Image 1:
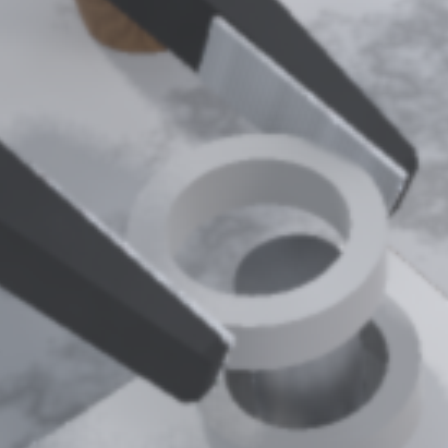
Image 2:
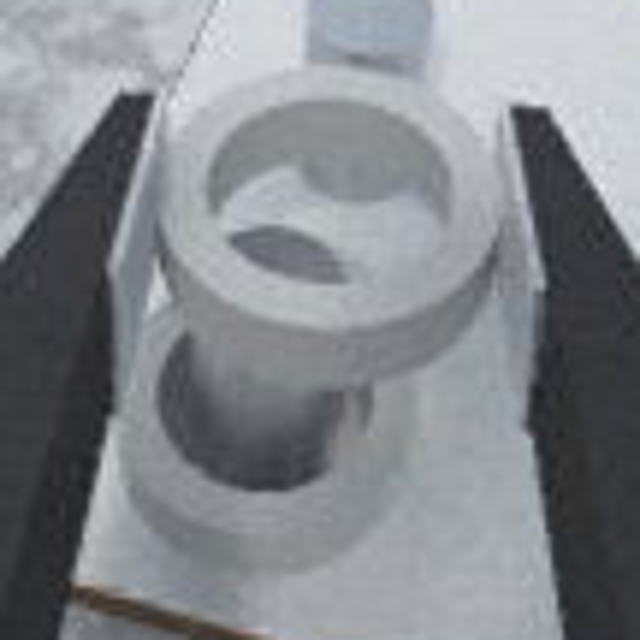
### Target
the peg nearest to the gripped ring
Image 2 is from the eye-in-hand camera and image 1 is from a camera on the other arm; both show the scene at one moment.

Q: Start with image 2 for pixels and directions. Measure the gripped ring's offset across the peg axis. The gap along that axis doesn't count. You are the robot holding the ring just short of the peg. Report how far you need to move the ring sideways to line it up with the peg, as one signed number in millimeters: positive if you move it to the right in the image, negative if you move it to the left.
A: -6.5 mm
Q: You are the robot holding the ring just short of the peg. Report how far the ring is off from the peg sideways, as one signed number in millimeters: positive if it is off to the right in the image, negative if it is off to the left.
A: +6.5 mm
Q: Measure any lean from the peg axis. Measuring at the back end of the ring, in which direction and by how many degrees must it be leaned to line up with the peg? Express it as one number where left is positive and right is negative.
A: -2°
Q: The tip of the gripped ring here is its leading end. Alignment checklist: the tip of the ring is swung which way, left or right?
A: right
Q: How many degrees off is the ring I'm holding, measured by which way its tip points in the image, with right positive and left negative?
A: 2°
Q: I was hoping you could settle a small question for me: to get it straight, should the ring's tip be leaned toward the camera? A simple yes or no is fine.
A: No
